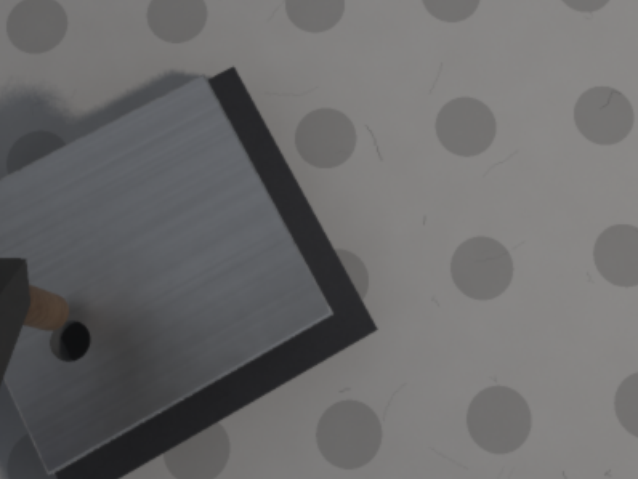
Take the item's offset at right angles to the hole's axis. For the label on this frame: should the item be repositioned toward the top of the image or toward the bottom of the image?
Bottom
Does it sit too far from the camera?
Yes.
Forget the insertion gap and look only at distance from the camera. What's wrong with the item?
Too far from the camera.
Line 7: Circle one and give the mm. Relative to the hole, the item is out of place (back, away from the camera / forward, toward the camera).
Back, away from the camera, 1.9 mm
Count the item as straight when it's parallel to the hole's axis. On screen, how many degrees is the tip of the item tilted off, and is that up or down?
3°, down
